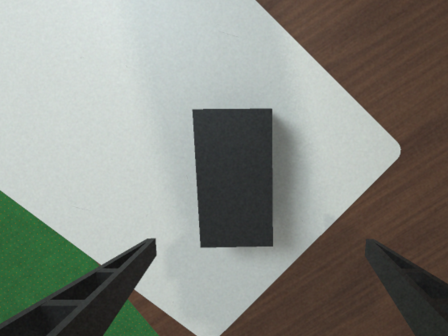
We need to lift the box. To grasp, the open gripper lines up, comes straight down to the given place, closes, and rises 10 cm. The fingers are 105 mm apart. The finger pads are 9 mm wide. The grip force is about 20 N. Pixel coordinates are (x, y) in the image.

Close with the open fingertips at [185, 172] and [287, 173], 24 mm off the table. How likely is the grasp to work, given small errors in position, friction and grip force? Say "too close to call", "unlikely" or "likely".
likely
